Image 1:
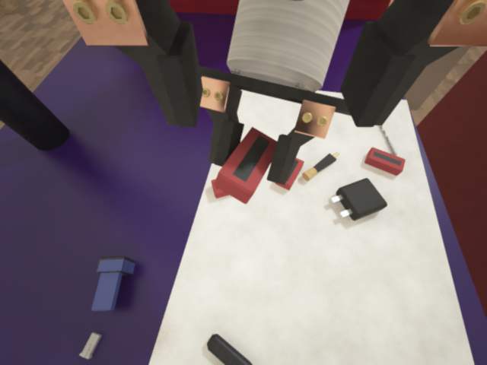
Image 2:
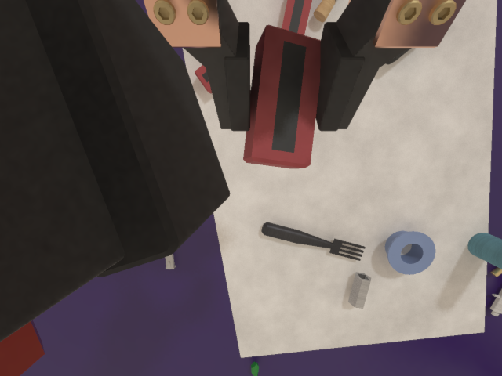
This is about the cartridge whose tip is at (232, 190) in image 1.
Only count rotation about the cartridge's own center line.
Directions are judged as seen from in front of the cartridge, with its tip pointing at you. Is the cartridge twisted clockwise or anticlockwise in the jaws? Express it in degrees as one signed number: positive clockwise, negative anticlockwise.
+15
